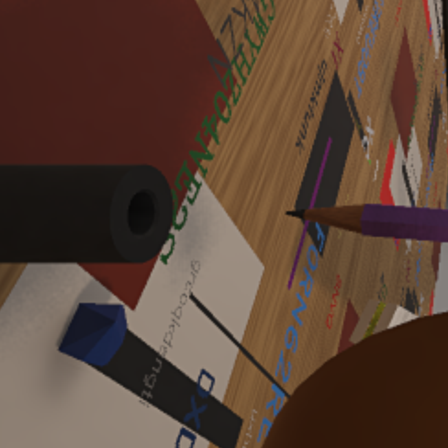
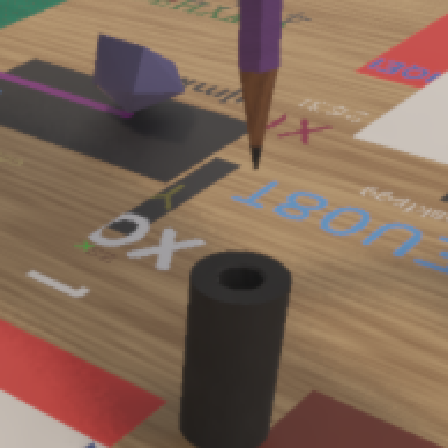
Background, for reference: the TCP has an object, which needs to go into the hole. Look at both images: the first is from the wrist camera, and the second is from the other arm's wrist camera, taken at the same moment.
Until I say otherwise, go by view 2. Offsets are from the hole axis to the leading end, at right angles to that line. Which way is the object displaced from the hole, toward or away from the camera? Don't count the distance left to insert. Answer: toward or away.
toward

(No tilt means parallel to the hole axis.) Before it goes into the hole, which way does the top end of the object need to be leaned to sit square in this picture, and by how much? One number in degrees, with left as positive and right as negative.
-5°

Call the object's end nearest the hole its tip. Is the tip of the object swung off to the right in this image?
Yes.

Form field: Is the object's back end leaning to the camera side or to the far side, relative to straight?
The back end leans 5° to the far side.

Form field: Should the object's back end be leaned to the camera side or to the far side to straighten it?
The back end should be leaned 5° to the camera side.
